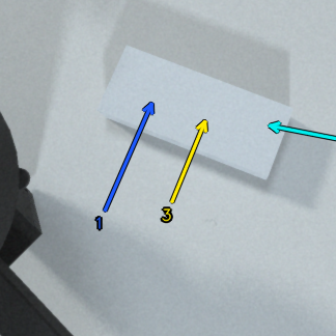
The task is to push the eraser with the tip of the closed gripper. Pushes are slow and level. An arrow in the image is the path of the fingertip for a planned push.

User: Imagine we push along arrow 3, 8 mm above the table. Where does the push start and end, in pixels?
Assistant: From (172, 201) to (204, 121)

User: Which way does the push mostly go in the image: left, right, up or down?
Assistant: up

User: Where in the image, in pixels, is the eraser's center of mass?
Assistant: (196, 113)

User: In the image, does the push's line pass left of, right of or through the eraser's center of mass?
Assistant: Right of it

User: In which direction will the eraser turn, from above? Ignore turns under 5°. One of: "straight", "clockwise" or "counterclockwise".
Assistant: counterclockwise
